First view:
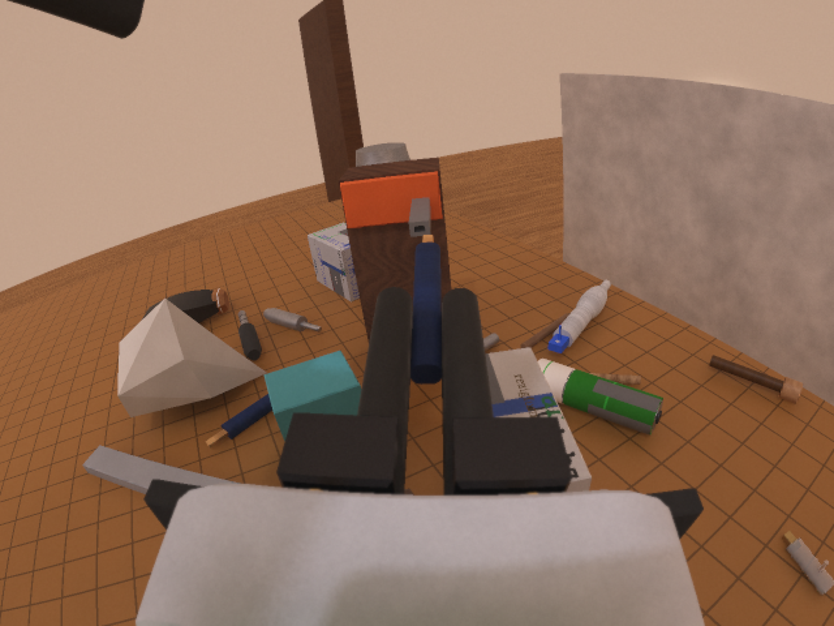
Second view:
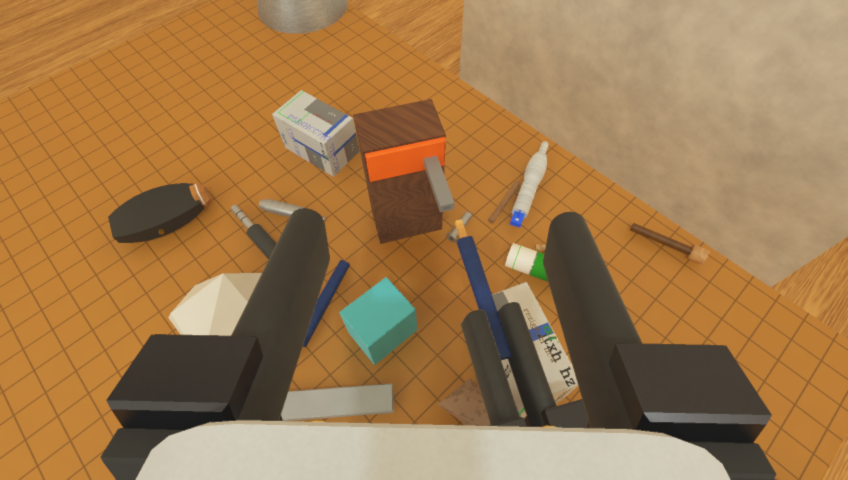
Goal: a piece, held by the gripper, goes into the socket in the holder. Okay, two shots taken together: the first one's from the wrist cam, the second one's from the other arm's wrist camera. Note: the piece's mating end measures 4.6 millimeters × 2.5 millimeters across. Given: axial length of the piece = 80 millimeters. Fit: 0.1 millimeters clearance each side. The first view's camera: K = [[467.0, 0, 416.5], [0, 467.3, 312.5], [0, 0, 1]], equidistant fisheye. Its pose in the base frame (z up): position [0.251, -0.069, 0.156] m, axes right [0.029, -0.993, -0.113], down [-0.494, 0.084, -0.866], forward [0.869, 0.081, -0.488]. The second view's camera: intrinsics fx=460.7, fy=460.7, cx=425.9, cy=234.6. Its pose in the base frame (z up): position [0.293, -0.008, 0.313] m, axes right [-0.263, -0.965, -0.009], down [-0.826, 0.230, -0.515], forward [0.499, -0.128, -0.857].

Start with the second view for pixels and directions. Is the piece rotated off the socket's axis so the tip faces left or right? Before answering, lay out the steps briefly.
Tip at (458, 220)
50 mm back along its center line: (485, 302)
If it were straight, that would be at (487, 299)
The difference has a component of 2.8 px left
At about 1.92 px/mm, that's 2.8 / 1.92 = 1.5 mm
Its back end leans asin(1.5 / 50) = 2° that way, so its tip points right
=> right
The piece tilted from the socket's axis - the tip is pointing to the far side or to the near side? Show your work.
Tip at (458, 220)
50 mm back along its center line: (485, 302)
If it were straight, that would be at (487, 299)
The difference has a component of 3.0 px to the far side
At about 0.66 px/mm, that's 3.0 / 0.66 = 4.5 mm
Its back end leans asin(4.5 / 50) = 5° that way, so its tip points to the near side
=> near side
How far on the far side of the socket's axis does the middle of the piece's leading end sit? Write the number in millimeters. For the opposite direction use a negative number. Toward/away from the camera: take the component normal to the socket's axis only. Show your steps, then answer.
The second view: tip at (458, 220), socket at (447, 207)
The first view: tip at (428, 237), socket at (419, 228)
Let g be the gap along the axis, d the offset away from the second view's camera, and s the offset to the right in the second view
s ≈ 3.4 mm
In the second view it looks 9.3 mm out along the axis: 0.84 g + 0.53 d = 9.3
In the first view it looks 3.2 mm out along the axis: 0.33 g + 0.87 d - 0.38 s = 3.2
Solving: g = 10.3 mm, d = 1.3 mm
=> 1.3
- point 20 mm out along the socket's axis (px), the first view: (418, 246)
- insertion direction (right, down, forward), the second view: [-0.26, -0.83, 0.50]
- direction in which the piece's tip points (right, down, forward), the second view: [-0.26, -0.87, 0.42]
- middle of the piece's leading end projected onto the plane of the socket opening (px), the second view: (453, 206)
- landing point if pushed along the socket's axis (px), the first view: (428, 228)
